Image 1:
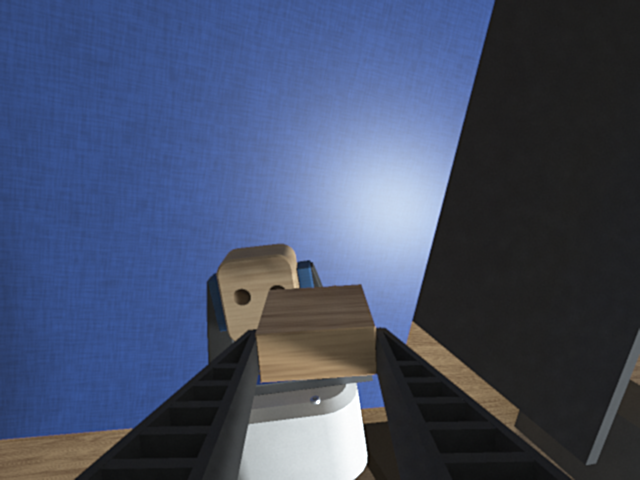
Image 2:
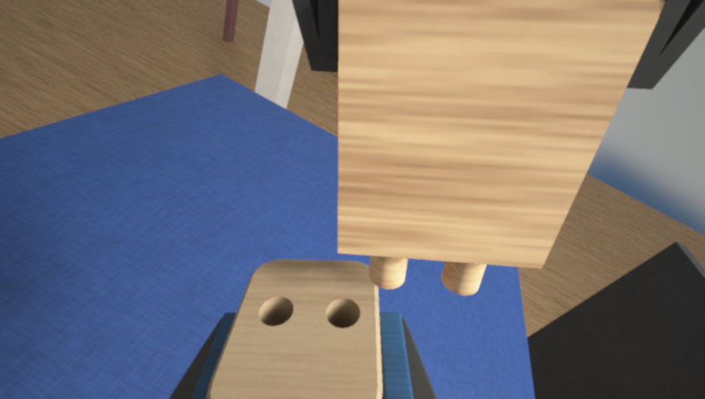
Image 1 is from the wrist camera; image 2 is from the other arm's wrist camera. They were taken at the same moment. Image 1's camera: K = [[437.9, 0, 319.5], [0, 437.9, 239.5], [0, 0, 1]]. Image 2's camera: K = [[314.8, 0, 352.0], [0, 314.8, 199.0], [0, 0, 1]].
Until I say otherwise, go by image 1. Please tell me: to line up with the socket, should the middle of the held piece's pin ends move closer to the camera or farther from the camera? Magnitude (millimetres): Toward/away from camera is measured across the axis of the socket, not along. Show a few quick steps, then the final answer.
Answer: Image 1: tip at (316, 295), socket at (259, 295)
Image 2: tip at (422, 280), socket at (309, 311)
Let g be the gap along the axis, d the offset away from image 1's camera, and s the offset to the right in image 1
s ≈ 24.2 mm
In image 1 it looks -7.5 mm out along the axis: 0.42 g + 0.9 d - 0.13 s = -7.5
In image 2 it looks 2.2 mm out along the axis: 0.59 g - 0.68 d - 0.43 s = 2.2
Solving: g = 10.3 mm, d = -9.6 mm
Final answer: Farther, 9.6 mm
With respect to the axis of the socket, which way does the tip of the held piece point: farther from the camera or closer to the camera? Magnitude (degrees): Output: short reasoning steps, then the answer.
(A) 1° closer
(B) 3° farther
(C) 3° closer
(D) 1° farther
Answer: If it were straight, the held piece would be seen about 23° from end-on
It's seen about 20° from end-on
Its back end leans 23 - 20 = 3° closer to the camera, so its tip points farther from the camera
Final answer: B
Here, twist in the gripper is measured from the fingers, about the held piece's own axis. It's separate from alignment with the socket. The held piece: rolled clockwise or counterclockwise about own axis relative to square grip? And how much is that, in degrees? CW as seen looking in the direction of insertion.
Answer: Counterclockwise, 3°
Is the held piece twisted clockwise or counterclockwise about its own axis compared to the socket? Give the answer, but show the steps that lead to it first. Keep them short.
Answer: Across its tip, its midline runs from (288, 296) to (344, 293)
Matched to the socket, that would run from (288, 298) to (344, 291)
So it's rolled about 3° clockwise
Final answer: Clockwise
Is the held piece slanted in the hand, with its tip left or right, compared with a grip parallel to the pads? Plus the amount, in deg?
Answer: 0°
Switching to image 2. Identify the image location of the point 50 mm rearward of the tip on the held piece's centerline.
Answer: (474, 25)
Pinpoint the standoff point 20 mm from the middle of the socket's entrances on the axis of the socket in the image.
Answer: (302, 251)
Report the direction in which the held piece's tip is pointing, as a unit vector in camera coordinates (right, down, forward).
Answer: [-0.03, 0.85, 0.53]
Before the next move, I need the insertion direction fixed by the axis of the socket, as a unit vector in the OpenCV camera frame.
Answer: [0.00, 0.82, 0.57]
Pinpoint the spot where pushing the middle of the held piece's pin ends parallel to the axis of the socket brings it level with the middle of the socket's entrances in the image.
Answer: (417, 308)
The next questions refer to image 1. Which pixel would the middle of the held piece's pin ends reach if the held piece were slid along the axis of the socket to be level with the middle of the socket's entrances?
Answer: (316, 285)
